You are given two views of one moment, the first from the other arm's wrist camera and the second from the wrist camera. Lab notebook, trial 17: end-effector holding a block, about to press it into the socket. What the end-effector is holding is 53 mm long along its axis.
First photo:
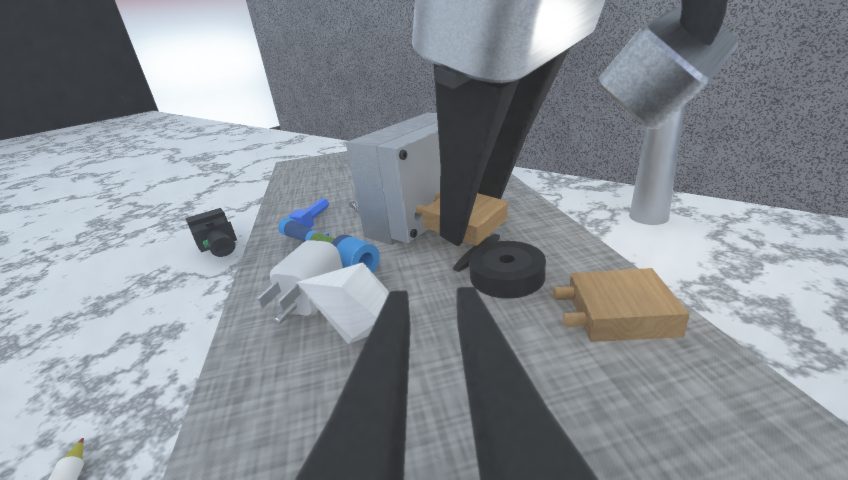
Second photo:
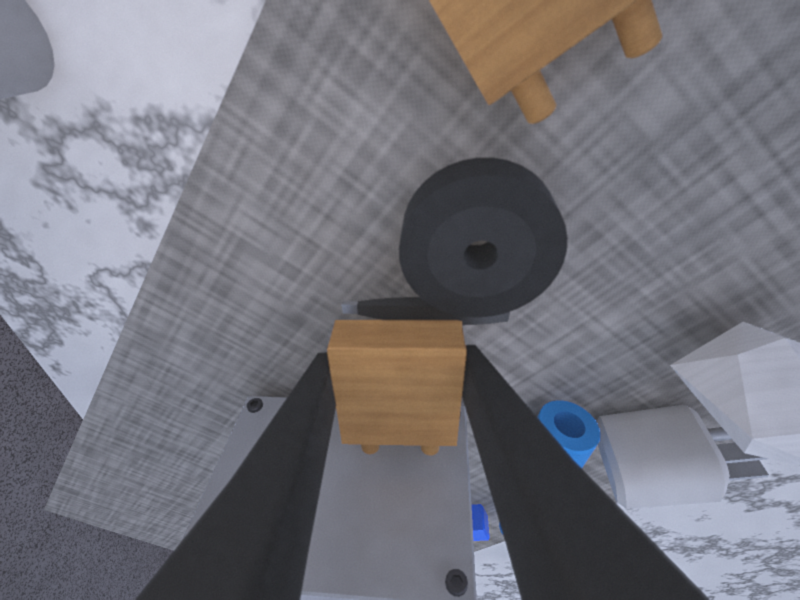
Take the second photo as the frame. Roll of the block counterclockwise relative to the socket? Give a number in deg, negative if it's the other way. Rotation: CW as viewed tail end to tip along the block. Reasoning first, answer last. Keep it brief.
Across its tip, its midline runs from (361, 447) to (438, 448)
Matched to the socket, that would run from (361, 445) to (438, 450)
So it's rolled about 3° counterclockwise
Final answer: 3

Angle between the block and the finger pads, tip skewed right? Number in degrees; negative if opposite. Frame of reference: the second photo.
-1

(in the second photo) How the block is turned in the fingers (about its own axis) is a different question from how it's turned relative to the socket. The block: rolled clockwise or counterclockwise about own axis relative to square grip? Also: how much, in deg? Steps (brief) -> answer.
Across its tip, its midline runs from (361, 447) to (438, 448)
Square in the fingers, that would run from (361, 449) to (438, 446)
So it's rolled about 4° clockwise
Final answer: 4 degrees clockwise

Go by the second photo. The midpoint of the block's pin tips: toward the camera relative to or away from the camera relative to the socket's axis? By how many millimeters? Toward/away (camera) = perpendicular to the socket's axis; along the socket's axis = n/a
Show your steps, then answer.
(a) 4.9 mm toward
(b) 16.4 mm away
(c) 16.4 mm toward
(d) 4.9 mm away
The second photo: tip at (400, 447), socket at (403, 436)
The first photo: tip at (427, 202), socket at (427, 209)
Let g be the gap along the axis, d the offset away from the second photo's camera, and s the offset to the right in the second photo
s ≈ -1.7 mm
In the second photo it looks -3.8 mm out along the axis: 0.54 g + 0.84 d + 0.01 s = -3.8
In the first photo it looks -0.5 mm out along the axis: 0.81 g + 0.36 d - 0.47 s = -0.5
Solving: g = 0.6 mm, d = -4.9 mm
Final answer: a

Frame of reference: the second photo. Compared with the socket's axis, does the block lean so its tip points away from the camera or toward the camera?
Toward

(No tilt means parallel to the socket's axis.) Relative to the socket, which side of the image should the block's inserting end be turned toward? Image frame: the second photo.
Right

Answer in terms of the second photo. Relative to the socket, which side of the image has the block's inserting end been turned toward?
Left

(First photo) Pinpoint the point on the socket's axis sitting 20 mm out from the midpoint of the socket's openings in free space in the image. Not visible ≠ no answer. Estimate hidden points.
(450, 214)

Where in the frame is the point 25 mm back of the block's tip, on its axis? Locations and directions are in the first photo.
(457, 211)

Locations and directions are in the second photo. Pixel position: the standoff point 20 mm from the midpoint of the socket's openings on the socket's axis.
(402, 403)

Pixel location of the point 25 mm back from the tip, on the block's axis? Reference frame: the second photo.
(398, 400)

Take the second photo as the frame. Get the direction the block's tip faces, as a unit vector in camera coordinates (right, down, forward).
[0.02, 0.83, 0.56]

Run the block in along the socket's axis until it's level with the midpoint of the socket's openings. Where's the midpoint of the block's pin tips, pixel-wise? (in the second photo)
(400, 448)

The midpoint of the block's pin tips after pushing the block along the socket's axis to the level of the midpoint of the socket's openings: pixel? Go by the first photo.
(427, 202)

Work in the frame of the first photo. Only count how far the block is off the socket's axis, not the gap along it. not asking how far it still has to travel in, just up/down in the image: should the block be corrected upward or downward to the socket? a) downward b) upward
a

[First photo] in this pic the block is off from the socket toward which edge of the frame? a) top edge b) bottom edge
a
